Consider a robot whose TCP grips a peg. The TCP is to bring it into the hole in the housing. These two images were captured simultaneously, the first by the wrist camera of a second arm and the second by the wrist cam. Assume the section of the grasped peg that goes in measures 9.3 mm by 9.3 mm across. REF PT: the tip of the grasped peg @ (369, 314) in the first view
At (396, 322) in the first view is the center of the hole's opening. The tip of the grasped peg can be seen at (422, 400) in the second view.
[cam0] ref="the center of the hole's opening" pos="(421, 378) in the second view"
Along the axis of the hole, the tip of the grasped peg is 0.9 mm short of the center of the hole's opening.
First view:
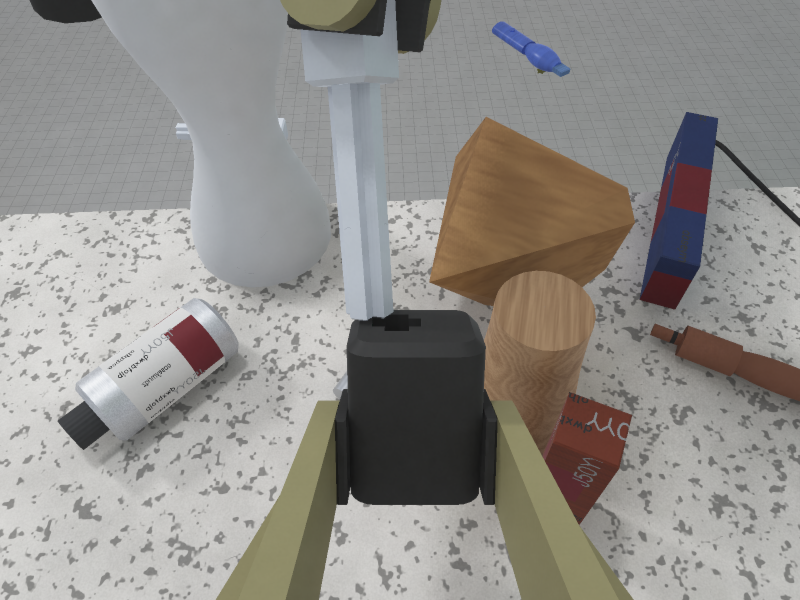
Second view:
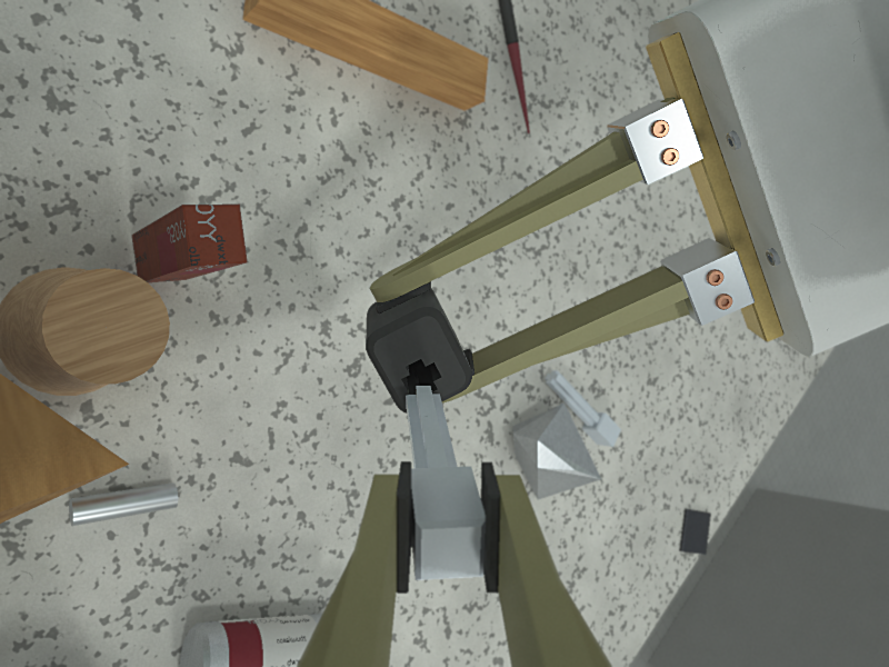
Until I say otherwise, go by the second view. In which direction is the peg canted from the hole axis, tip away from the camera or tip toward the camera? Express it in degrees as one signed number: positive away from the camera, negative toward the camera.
-3
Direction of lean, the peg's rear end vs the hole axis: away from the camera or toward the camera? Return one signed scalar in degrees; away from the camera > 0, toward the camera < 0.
3
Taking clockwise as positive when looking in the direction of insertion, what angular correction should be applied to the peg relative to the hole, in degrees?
-27°
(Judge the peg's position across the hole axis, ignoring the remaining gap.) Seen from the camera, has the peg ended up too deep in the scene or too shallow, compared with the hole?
Too deep
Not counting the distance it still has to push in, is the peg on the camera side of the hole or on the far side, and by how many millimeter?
On the far side, 6.2 mm.
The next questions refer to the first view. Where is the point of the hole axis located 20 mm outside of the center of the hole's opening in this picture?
(396, 227)
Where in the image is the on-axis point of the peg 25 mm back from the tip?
(361, 195)
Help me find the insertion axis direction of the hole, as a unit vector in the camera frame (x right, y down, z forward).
[0.00, 0.95, 0.31]
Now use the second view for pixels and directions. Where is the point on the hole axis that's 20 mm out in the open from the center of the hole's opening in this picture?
(427, 405)
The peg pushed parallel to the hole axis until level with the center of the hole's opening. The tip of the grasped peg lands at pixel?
(422, 399)
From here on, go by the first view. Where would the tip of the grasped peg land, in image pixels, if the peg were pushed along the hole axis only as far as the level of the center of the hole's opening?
(370, 318)
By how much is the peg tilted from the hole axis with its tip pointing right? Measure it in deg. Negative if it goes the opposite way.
3
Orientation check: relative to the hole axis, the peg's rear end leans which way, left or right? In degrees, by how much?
3° left
